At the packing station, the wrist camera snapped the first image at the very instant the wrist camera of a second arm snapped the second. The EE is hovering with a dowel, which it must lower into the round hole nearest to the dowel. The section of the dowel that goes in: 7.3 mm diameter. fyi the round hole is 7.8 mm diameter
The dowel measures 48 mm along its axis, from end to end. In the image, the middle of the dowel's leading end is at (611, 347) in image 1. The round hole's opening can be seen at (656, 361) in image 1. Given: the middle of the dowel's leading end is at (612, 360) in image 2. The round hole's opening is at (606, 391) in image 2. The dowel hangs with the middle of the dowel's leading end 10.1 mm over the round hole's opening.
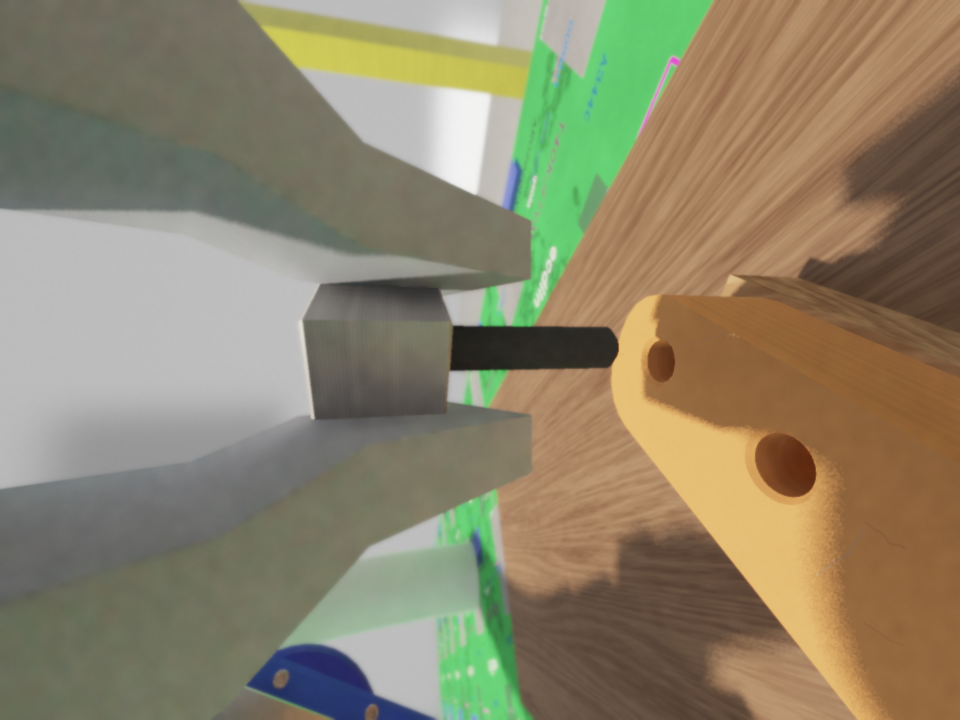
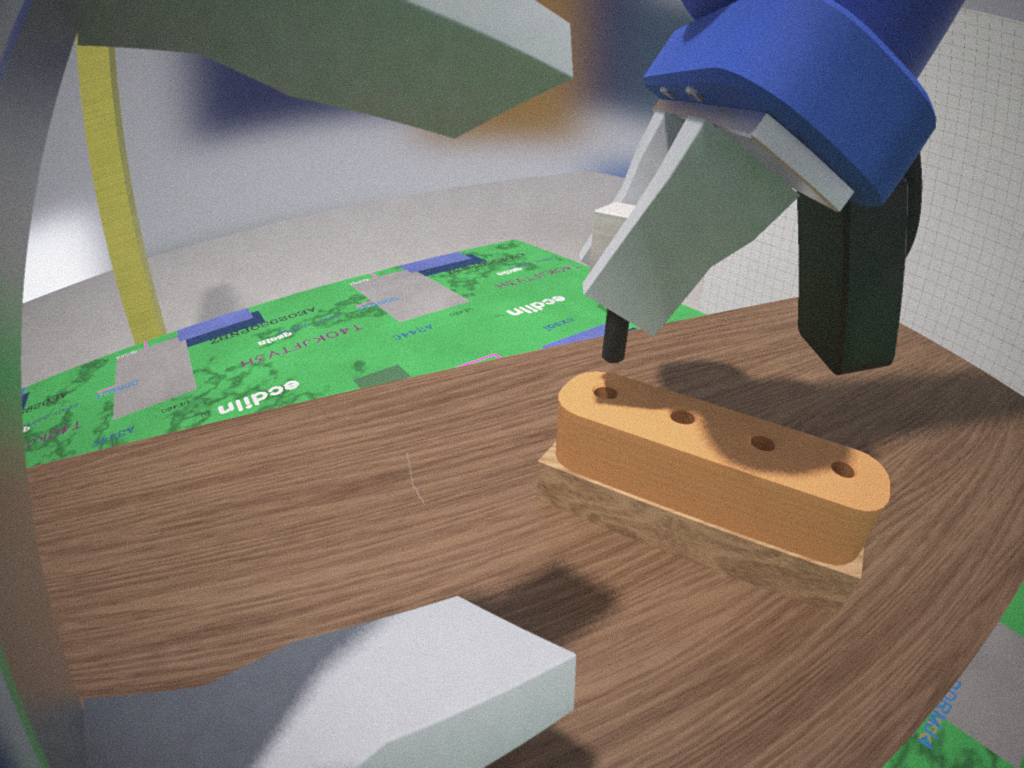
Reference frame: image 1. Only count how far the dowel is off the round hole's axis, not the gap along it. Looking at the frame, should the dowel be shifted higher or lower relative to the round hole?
Lower
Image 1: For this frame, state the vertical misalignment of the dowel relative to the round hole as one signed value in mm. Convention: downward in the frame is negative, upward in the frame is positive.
+2.6 mm
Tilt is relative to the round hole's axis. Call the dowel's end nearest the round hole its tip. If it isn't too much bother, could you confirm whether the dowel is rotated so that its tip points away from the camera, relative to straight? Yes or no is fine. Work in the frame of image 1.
Yes
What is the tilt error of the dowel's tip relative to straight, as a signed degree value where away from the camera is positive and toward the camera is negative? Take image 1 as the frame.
+2°
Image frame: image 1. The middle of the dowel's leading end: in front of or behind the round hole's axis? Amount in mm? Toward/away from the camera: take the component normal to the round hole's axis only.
1.3 mm in front
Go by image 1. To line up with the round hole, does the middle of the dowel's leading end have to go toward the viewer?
no
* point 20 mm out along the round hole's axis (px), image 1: (555, 362)
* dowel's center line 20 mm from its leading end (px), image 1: (502, 348)
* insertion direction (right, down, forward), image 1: [0.98, -0.01, 0.21]
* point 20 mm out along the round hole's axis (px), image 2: (611, 335)
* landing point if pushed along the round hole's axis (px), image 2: (609, 387)
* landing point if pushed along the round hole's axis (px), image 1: (661, 347)
